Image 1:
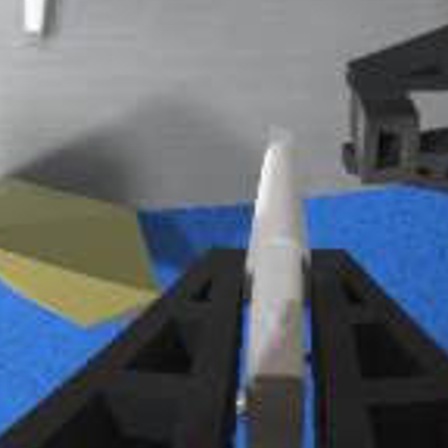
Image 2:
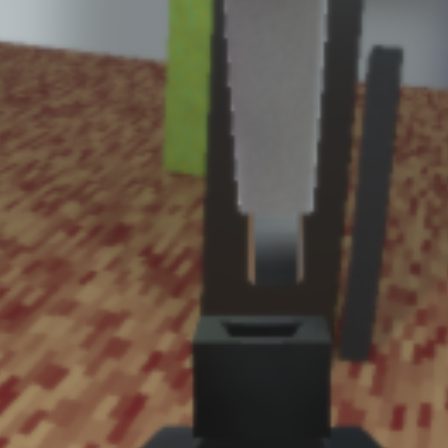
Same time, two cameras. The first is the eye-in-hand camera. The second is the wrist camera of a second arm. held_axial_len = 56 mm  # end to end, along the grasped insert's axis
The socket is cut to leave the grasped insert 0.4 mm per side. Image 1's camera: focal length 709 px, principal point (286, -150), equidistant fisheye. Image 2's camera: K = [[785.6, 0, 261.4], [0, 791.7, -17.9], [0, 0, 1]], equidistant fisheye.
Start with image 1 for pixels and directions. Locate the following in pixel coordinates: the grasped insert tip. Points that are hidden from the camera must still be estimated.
(280, 144)
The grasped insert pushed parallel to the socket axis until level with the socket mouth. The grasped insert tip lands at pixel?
(280, 142)
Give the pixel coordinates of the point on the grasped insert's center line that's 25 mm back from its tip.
(279, 228)
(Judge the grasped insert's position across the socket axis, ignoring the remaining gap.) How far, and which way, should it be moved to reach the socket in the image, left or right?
15.8 mm right
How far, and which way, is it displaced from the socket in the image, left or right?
15.8 mm left
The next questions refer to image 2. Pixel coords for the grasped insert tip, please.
(275, 282)
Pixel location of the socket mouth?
(261, 329)
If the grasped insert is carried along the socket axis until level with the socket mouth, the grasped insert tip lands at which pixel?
(275, 286)
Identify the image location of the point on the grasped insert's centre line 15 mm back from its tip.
(275, 142)
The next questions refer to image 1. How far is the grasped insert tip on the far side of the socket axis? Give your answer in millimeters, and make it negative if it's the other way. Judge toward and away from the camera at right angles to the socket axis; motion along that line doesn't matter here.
-4.5
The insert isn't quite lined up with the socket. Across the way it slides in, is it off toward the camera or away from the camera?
toward
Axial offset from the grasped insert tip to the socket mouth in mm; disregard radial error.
0.4 mm
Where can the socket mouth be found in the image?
(391, 151)
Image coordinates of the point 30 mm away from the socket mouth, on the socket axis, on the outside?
(427, 257)
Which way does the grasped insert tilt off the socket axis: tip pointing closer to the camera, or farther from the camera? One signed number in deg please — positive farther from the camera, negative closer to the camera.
0
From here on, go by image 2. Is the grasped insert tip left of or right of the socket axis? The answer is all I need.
right
